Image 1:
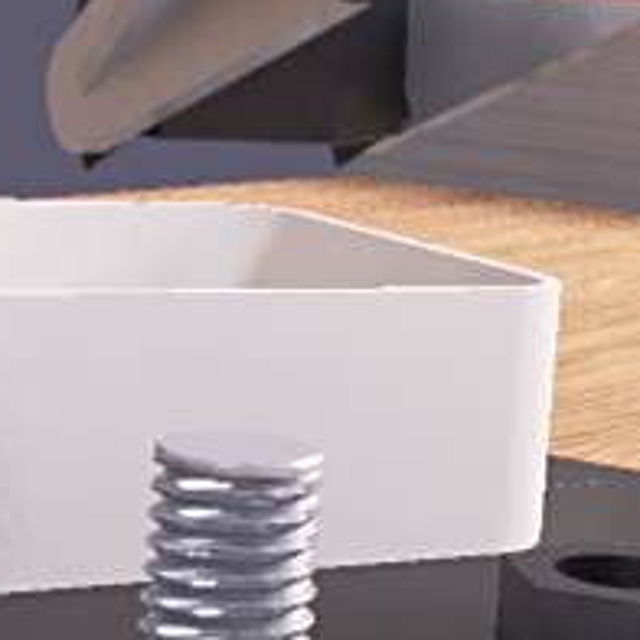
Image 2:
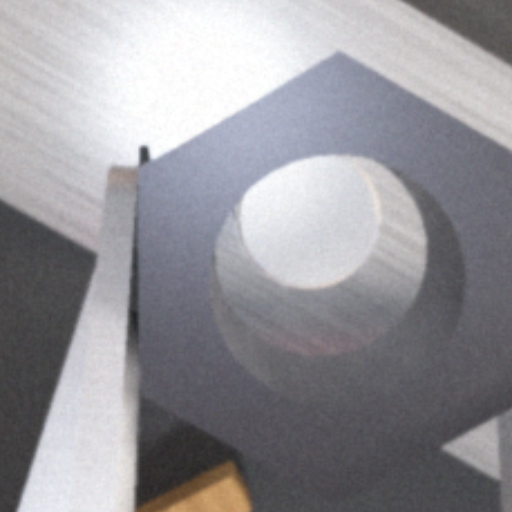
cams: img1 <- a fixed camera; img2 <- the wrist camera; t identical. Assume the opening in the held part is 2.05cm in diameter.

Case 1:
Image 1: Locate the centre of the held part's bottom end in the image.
[239, 130]
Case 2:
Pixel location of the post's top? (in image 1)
[239, 446]
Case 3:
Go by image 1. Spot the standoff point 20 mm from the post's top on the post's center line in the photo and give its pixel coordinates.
[253, 271]
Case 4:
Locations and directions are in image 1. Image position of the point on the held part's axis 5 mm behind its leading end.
[241, 85]
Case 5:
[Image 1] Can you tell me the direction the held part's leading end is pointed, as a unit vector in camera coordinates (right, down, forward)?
[-0.04, 1.00, 0.05]
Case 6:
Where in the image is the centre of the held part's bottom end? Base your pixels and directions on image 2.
[320, 252]
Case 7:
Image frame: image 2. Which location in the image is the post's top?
[308, 218]
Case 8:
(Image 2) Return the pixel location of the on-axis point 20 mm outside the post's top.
[327, 240]
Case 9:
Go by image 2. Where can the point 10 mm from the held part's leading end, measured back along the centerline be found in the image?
[329, 268]
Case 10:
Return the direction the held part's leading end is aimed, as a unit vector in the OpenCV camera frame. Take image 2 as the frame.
[0.02, -0.10, 0.99]
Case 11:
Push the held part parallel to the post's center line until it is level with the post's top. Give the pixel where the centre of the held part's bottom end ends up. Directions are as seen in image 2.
[289, 210]
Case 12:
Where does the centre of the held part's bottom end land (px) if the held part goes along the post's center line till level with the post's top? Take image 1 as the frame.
[215, 445]
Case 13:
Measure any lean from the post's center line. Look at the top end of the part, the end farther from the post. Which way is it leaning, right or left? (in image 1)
Left
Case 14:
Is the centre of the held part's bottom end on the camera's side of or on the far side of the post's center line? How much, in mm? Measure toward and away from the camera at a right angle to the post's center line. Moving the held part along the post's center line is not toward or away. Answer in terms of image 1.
0.5 mm to the camera's side
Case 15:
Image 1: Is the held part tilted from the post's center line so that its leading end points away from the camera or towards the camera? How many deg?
0.5 deg away
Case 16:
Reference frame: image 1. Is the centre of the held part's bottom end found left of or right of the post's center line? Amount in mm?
2.8 mm left
